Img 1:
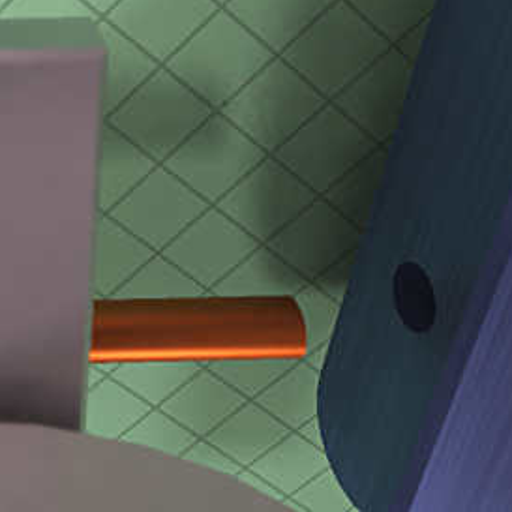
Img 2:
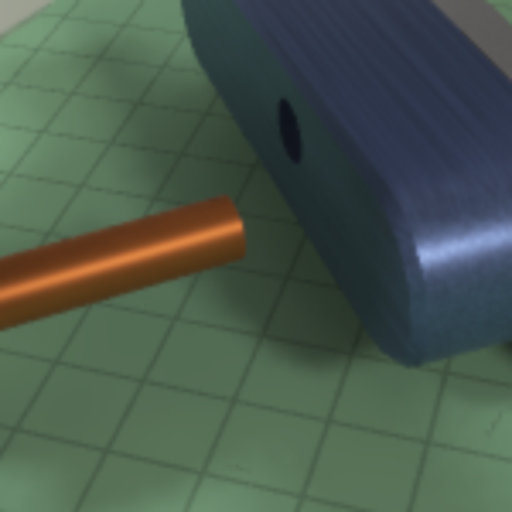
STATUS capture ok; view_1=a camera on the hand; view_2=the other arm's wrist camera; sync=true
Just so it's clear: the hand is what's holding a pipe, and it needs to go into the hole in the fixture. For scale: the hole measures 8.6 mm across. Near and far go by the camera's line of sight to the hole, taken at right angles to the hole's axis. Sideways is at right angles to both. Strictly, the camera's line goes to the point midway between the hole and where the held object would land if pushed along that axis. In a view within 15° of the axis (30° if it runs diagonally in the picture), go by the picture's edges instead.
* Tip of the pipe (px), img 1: [292, 326]
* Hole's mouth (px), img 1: [413, 296]
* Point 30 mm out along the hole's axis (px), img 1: [180, 288]
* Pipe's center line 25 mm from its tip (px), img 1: [110, 330]
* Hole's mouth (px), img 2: [289, 131]
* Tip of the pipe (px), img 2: [232, 227]
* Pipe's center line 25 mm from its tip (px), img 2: [31, 285]
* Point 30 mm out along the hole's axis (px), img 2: [57, 182]
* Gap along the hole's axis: 11.2 mm
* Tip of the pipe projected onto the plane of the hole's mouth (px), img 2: [319, 206]
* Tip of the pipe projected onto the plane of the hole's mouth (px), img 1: [372, 329]
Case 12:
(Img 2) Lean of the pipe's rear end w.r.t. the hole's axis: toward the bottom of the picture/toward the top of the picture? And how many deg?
Down, 3°
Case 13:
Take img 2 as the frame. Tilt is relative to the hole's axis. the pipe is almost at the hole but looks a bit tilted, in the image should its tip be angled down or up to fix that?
its tip should be angled down.
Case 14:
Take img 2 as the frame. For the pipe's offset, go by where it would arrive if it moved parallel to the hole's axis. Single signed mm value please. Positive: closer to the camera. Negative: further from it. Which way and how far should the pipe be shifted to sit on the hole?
-4.9
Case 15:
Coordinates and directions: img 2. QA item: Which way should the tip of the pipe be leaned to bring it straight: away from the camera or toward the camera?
The tip should be leaned 3° toward the camera.
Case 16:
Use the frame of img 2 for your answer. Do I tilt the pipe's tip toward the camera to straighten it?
Yes.
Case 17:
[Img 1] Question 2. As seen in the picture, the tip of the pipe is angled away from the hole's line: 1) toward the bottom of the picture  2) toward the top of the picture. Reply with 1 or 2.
2
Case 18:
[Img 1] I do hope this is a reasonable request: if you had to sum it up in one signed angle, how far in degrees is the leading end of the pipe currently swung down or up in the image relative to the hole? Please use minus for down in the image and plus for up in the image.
+3°
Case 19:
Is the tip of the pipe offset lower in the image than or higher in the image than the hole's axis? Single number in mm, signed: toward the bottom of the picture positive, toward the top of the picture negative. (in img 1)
4.2
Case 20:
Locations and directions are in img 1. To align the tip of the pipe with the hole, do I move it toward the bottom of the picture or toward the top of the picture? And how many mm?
Up, 4.2 mm
